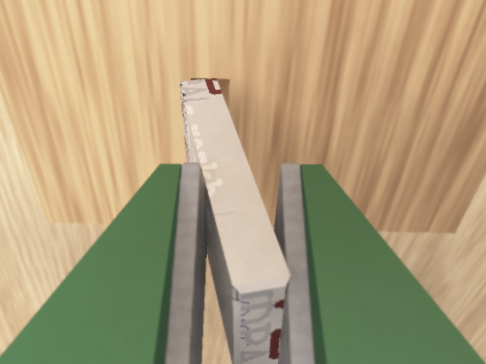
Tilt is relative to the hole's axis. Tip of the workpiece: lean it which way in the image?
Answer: Right

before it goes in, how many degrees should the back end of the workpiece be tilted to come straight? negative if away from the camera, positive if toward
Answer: -4°

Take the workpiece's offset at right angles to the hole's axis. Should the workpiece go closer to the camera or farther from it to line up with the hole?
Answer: Farther

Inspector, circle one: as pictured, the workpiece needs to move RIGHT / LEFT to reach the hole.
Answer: Right

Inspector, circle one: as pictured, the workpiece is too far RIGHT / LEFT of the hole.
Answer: Left

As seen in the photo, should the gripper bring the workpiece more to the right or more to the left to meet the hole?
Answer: It should bring it more to the right.

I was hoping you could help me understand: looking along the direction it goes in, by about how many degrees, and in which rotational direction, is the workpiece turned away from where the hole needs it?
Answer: 2° counterclockwise

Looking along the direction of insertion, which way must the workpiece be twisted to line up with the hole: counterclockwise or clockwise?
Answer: clockwise

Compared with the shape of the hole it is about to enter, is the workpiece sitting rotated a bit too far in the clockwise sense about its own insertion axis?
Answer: No
